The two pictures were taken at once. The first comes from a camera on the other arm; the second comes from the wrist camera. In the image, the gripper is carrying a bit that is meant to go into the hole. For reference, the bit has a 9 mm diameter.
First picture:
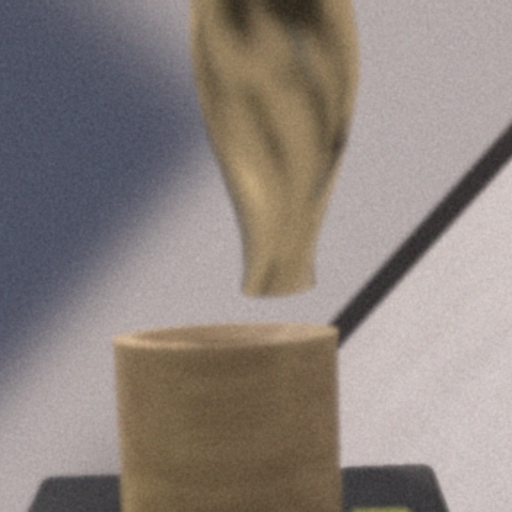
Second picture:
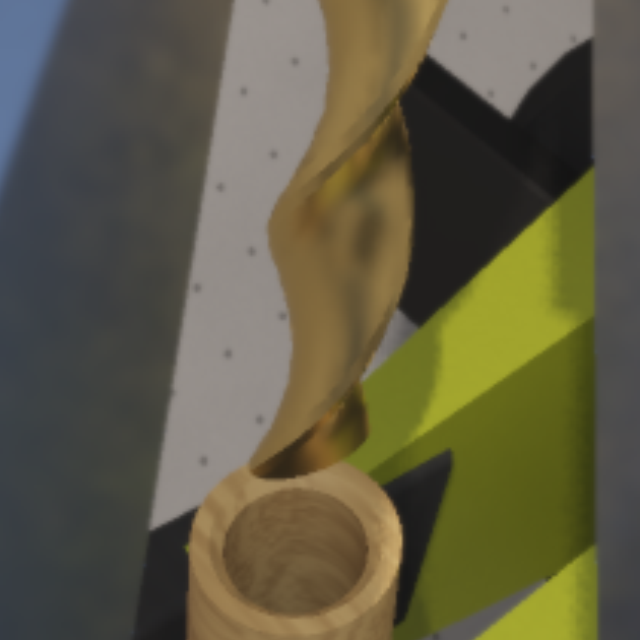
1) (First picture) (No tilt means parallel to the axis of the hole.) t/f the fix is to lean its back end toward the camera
false
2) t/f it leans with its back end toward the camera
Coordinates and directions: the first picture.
true
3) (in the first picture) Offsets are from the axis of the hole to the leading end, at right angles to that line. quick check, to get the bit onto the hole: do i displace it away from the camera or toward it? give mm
away from the camera, 3.7 mm
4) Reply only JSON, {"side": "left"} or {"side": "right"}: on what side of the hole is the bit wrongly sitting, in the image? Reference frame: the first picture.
{"side": "right"}
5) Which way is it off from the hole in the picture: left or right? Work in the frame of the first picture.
Right
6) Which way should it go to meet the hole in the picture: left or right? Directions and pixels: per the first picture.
Left
